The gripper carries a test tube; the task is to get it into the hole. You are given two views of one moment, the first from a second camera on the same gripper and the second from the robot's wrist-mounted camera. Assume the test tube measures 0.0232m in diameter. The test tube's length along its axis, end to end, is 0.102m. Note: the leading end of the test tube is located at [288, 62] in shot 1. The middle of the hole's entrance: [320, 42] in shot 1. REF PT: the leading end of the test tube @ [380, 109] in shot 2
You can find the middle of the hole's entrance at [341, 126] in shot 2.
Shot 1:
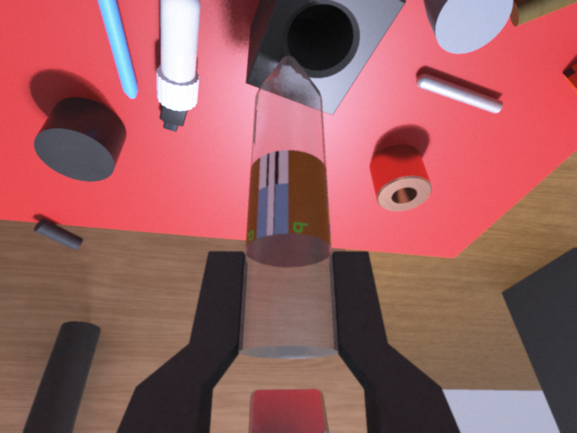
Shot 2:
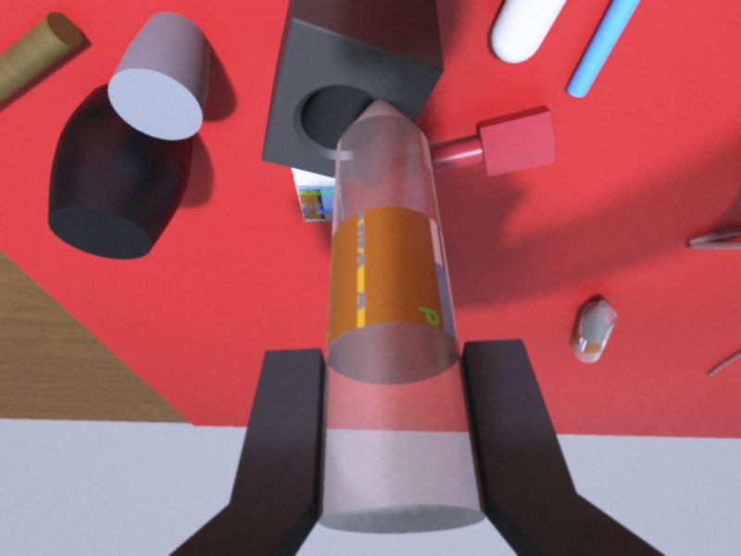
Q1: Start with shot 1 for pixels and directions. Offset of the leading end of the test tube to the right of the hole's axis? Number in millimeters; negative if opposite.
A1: -12.4

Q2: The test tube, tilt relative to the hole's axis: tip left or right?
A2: Right

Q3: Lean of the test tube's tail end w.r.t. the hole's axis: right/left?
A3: Left

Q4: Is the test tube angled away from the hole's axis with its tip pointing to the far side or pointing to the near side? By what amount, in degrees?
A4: Near side, 8 degrees

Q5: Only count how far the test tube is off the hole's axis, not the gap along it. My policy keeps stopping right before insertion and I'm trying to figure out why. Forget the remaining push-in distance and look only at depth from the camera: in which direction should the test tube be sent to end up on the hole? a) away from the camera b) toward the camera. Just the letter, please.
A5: b

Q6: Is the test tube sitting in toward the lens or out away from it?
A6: out
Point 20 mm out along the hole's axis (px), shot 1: [325, 73]
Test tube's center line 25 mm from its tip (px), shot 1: [288, 112]
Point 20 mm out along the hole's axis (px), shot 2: [339, 178]
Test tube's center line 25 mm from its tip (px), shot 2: [383, 167]
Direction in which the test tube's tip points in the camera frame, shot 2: [-0.02, -0.80, 0.61]
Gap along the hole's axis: 1.5 mm
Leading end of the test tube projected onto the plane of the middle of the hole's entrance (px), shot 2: [380, 105]
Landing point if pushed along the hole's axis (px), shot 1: [288, 60]

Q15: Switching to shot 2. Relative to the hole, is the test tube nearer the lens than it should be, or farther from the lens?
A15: Nearer

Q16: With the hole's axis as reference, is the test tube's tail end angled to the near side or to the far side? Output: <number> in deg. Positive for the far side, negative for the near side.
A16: -8
